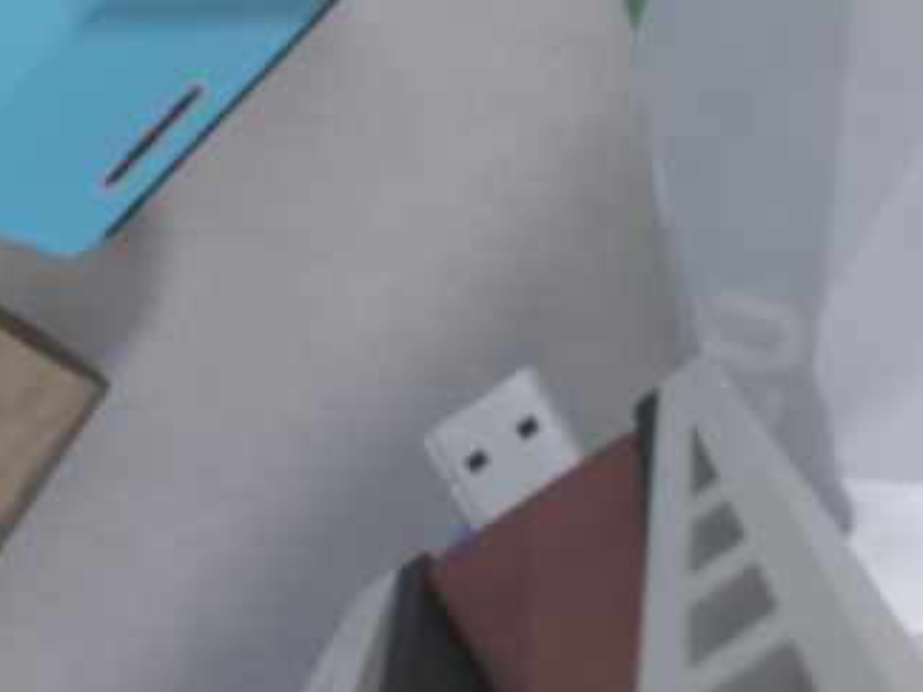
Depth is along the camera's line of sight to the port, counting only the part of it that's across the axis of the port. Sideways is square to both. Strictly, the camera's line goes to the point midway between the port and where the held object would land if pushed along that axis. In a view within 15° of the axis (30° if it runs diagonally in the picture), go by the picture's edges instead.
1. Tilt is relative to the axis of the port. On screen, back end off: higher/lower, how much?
Lower, 15°
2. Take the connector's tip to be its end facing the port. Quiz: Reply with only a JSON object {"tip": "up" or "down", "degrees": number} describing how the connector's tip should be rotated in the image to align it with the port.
{"tip": "down", "degrees": 15}
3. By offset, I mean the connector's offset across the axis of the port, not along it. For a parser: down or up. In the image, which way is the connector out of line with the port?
up
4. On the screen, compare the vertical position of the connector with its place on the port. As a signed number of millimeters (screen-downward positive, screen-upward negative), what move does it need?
+2.2 mm
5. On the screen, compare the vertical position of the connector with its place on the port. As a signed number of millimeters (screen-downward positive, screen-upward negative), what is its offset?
-2.2 mm
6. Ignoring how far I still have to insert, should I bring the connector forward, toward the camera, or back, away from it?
I should bring it forward.
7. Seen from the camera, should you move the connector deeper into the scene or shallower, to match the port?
Shallower
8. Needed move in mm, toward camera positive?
1.4 mm
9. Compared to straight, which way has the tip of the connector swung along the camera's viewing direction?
Away from the camera
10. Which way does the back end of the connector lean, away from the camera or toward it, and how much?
Toward the camera, 5 degrees.
